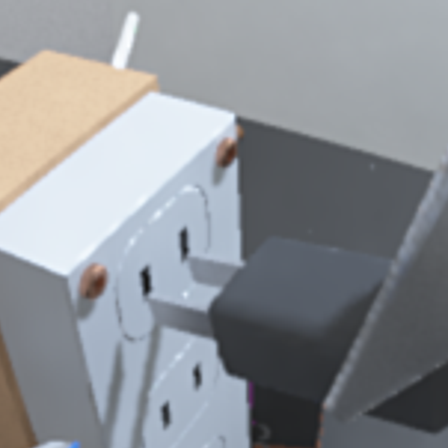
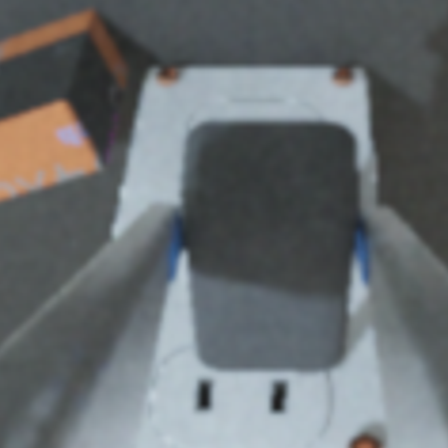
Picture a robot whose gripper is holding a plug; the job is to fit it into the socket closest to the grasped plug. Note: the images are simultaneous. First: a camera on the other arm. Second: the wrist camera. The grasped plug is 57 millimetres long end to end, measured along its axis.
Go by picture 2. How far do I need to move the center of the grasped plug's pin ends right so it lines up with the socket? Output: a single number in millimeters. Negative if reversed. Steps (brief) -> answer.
Tip at [270, 380], socket at [241, 395]
Gap along the axis ≈ 4.5 mm
Pushed straight in, it lands at [270, 396]
Its miss has a component of 28.9 px right
Scale that way ≈ 5.89 px/mm
Offset = 28.9 / 5.89 = 4.9 mm
=> -4.9
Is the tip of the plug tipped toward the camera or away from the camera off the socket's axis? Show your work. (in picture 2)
Tip at [270, 380]
50 mm back along its center line: [270, 190]
If it were straight, that would be at [269, 146]
The difference has a component of 39.9 px toward the camera
At about 4.71 px/mm, that's 39.9 / 4.71 = 8.5 mm
Its rear end leans asin(8.5 / 50) = 10° that way, so its tip points away from the camera
=> away
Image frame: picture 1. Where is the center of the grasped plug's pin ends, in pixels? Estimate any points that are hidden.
[171, 286]
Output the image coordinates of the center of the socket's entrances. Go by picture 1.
[165, 263]
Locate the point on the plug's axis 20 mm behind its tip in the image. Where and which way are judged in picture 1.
[265, 308]
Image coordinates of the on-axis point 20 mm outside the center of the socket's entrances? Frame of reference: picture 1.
[258, 298]
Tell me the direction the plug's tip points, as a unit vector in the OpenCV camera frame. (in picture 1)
[-0.85, -0.20, 0.49]
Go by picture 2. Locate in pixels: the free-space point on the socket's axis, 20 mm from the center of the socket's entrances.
[239, 317]
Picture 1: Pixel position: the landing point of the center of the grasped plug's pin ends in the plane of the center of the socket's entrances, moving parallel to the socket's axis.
[150, 278]
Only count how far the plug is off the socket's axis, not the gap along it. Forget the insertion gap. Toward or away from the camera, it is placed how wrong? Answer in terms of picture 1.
Too much toward the camera
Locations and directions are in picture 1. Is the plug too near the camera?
Yes
